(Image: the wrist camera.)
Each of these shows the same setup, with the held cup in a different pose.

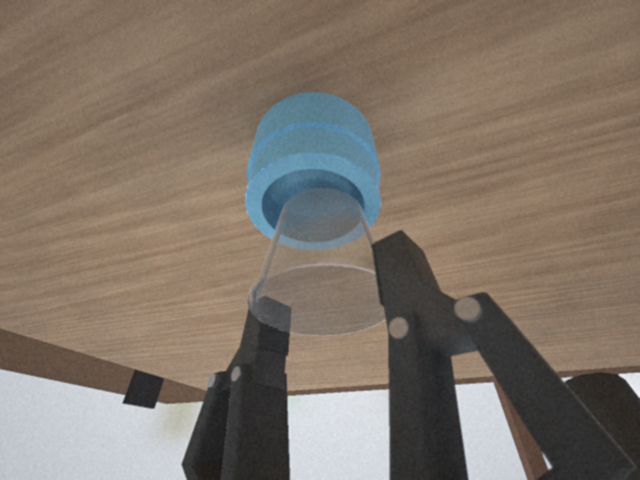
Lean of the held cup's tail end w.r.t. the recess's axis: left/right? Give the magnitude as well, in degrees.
Right, 0.7°
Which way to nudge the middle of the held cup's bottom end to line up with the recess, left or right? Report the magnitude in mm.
Left, 4 mm
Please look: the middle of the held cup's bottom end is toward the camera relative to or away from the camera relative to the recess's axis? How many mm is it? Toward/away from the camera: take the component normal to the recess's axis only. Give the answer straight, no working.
Away, 3 mm
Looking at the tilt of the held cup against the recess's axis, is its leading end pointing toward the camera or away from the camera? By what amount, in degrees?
Away, 1.9°
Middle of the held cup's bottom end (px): [322, 220]

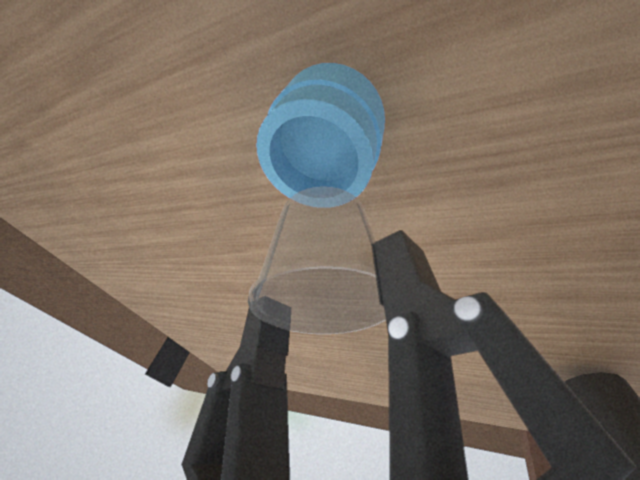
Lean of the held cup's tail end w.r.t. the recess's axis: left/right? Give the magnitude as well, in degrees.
Right, 13.9°
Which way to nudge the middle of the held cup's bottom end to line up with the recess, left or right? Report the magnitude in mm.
Left, 14 mm
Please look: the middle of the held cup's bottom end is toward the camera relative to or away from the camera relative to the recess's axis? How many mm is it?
Away, 5 mm
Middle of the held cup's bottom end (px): [323, 218]

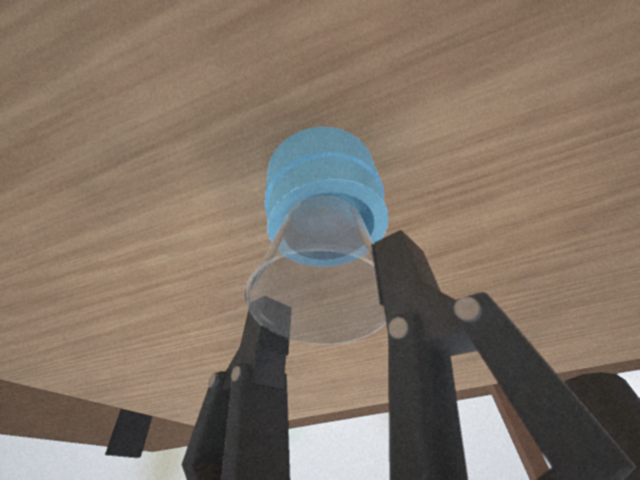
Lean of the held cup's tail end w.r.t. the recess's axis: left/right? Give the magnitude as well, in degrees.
Left, 5.6°
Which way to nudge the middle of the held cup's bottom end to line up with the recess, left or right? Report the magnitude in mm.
Right, 2 mm
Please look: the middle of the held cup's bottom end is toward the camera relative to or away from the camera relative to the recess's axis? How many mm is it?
Toward, 6 mm
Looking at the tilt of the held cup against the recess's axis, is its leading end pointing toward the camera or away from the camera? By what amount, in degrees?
Away, 7.7°
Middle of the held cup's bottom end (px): [323, 230]

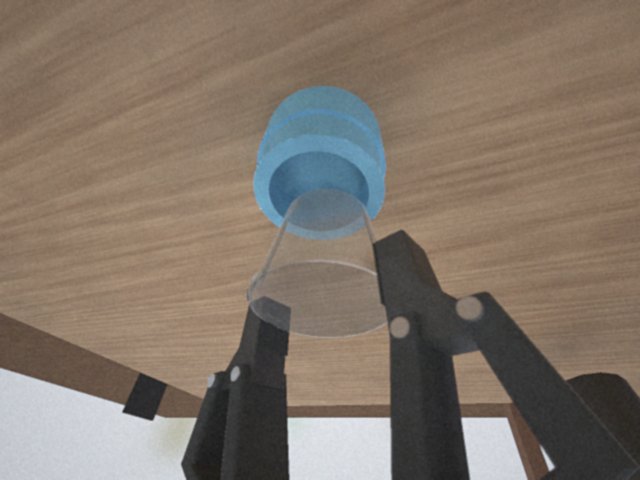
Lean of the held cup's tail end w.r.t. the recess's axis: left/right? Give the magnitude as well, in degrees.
0.0°
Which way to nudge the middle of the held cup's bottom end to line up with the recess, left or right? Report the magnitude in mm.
Left, 5 mm
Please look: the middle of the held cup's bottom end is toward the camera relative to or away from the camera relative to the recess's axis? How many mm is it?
Away, 6 mm
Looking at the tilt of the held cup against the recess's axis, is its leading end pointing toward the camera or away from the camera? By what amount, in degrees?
0.0°
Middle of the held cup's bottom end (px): [327, 222]
